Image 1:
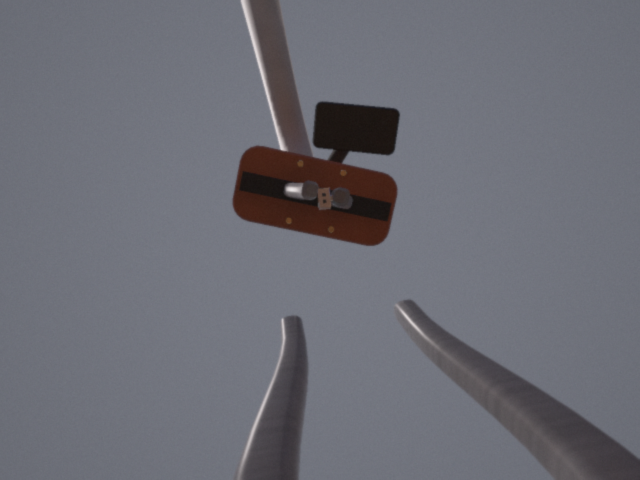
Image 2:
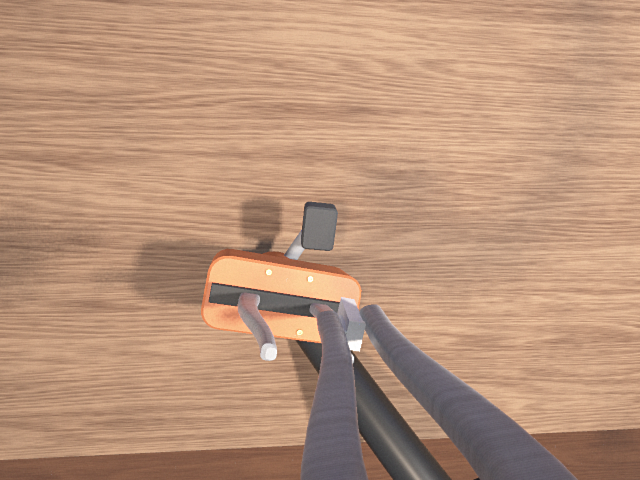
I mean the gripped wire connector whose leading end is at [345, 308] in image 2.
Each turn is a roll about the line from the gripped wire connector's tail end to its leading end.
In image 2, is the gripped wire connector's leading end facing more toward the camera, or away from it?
away
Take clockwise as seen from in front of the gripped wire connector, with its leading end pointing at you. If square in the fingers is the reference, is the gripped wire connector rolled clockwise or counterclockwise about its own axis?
counterclockwise
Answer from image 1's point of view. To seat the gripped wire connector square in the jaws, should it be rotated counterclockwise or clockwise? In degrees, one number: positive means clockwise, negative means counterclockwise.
17.5
